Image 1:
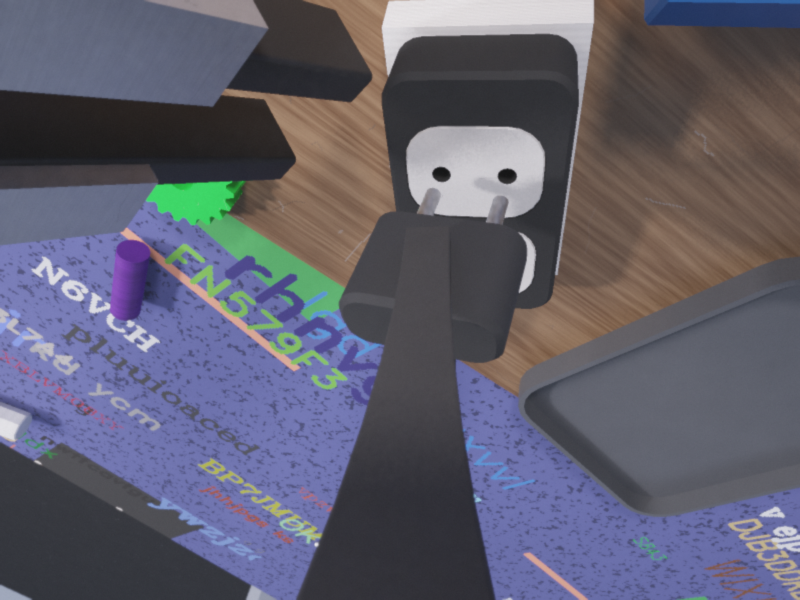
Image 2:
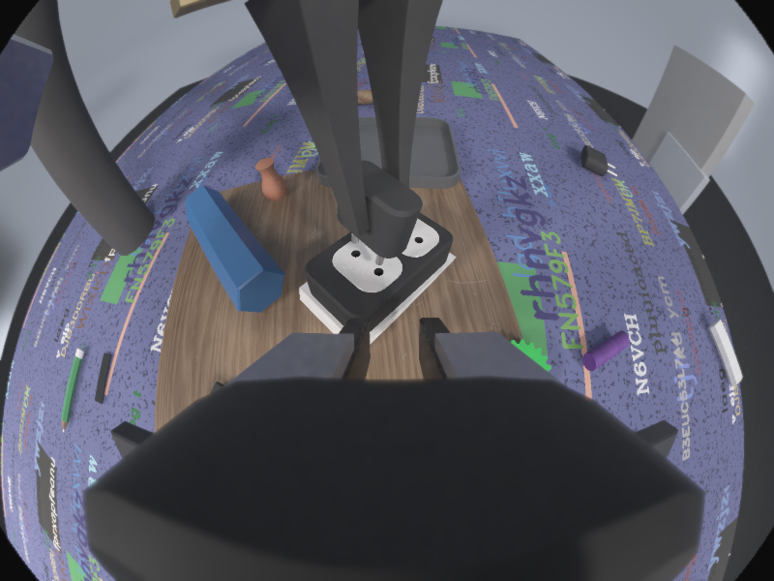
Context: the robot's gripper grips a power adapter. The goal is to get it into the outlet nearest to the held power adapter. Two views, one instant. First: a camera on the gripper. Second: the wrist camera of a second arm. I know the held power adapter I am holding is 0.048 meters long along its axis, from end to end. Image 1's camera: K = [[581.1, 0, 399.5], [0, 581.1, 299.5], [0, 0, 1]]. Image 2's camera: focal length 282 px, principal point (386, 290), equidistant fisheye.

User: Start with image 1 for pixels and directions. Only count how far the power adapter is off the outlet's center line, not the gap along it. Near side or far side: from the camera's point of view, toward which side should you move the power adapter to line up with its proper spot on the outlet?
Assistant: Far side
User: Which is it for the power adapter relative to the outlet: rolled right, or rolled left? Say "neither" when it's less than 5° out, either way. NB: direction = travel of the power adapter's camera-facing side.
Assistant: neither
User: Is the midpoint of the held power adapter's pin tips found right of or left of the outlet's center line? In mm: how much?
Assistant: left, 1 mm
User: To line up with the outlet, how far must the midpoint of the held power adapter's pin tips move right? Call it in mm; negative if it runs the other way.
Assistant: 1
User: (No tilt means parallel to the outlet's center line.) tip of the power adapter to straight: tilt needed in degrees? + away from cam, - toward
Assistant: +4°
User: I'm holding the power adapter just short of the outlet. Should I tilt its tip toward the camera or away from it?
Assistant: Away from the camera.
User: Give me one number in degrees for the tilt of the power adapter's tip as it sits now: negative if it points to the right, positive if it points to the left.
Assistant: -7°
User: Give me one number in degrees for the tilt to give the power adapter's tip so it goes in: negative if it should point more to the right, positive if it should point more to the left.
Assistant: +7°
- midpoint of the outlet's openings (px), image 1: (474, 175)
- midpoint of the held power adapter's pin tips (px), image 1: (467, 196)
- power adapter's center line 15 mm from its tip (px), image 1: (453, 233)
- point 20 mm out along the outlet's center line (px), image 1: (466, 220)
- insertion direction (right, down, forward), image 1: [0.18, -0.74, 0.64]
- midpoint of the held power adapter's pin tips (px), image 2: (366, 251)
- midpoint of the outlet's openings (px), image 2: (367, 262)
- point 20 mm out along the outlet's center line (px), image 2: (366, 238)
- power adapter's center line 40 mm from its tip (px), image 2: (377, 196)
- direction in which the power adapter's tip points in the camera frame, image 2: [-0.18, 0.49, 0.85]
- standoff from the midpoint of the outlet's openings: 11 mm
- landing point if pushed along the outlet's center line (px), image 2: (366, 264)
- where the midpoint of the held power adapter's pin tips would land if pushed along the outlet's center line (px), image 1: (471, 172)
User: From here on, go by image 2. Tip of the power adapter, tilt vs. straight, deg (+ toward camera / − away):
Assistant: -4°
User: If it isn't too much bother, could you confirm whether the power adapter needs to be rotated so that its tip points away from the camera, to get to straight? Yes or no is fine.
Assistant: No
